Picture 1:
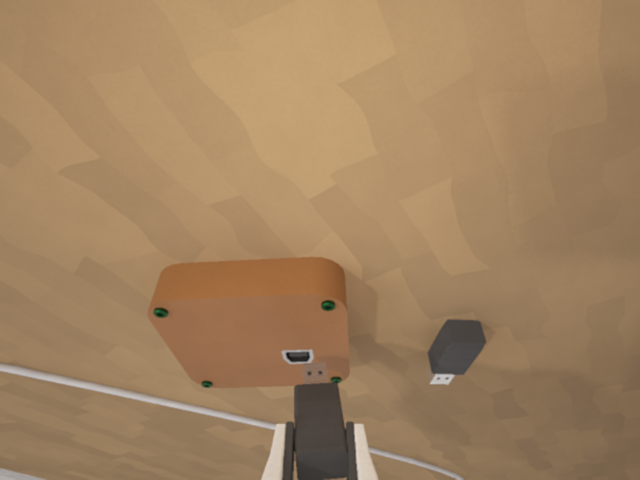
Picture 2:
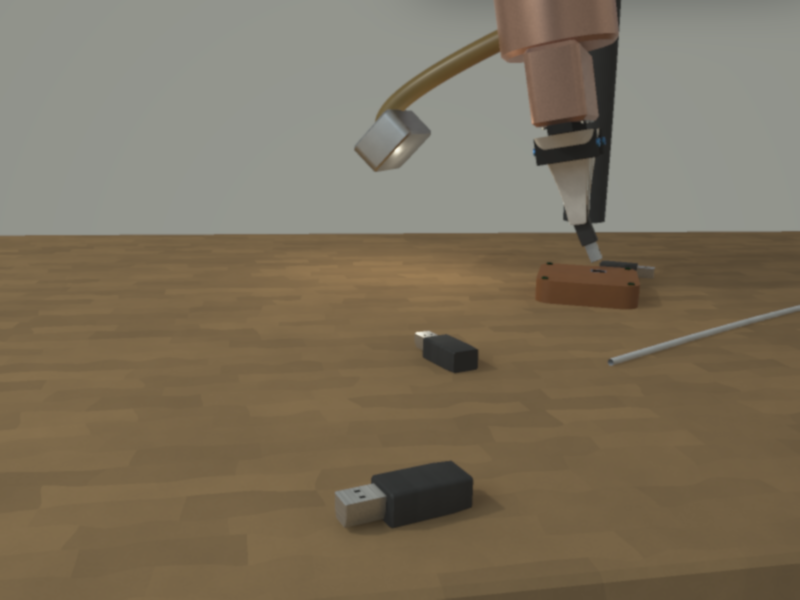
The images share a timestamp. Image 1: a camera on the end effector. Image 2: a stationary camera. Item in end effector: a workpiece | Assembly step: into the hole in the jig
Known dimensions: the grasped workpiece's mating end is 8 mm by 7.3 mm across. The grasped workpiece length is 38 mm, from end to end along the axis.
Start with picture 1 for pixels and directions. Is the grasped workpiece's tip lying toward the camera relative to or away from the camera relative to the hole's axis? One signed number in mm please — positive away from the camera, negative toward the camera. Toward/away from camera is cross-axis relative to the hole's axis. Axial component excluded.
-2.0

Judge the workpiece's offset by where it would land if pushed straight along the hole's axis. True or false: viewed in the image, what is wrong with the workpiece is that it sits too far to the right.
True

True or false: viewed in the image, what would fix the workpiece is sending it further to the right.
False

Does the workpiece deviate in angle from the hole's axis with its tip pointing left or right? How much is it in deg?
Left, 3 degrees

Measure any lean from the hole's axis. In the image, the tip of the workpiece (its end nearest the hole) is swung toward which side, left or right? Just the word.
left

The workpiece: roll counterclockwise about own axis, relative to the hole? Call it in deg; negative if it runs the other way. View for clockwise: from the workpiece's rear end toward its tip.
-4

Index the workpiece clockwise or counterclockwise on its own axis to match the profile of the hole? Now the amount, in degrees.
Counterclockwise, 4 degrees

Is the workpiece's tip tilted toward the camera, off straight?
No.

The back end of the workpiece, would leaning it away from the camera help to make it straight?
Yes
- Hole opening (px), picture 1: [298, 356]
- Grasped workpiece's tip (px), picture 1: [314, 370]
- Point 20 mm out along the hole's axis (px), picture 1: [296, 414]
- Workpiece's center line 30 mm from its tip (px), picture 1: [320, 441]
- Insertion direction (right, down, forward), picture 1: [0.00, -0.73, 0.68]
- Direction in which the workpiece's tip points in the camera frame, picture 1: [-0.07, -0.35, 0.93]
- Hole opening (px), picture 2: [598, 271]
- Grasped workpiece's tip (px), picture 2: [597, 260]
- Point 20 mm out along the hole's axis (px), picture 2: [601, 240]
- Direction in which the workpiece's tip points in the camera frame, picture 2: [0.38, 0.93, 0.01]
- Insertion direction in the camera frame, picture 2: [-0.02, 0.97, 0.23]
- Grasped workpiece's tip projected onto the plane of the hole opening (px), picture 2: [596, 269]
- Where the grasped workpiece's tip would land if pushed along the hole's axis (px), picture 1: [314, 354]

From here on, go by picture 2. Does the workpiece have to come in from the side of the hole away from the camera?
Yes

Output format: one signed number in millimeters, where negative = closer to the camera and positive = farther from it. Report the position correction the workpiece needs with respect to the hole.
-5.8

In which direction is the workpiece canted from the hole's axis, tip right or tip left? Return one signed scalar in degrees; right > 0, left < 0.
+26

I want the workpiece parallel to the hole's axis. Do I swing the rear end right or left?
Right
